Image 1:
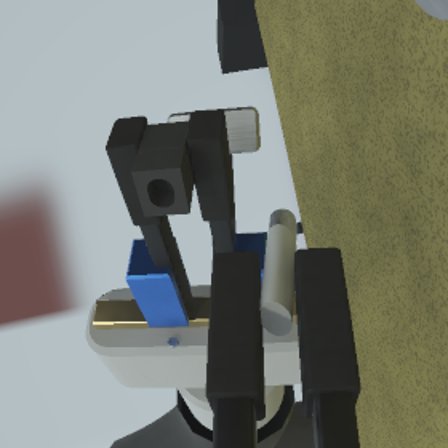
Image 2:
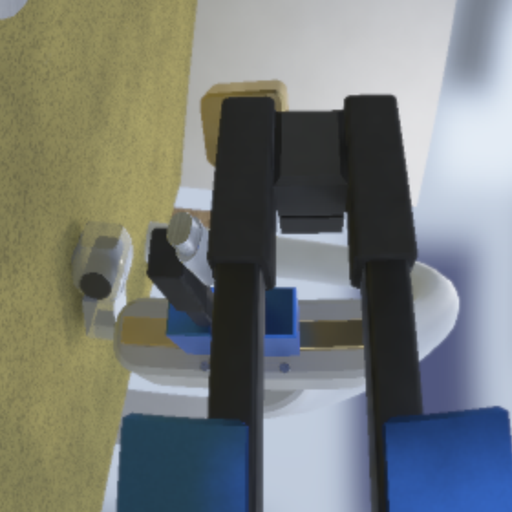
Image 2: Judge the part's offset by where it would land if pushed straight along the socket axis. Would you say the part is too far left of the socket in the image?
Yes

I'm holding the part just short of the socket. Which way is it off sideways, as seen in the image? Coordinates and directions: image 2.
Left.

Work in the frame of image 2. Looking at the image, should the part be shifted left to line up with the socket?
No

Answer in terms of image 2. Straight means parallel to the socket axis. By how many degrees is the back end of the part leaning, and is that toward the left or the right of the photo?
5°, toward the right.

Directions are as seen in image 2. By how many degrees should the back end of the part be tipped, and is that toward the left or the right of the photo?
5°, toward the left.

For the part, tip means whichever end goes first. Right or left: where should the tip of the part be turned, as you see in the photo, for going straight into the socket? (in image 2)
right
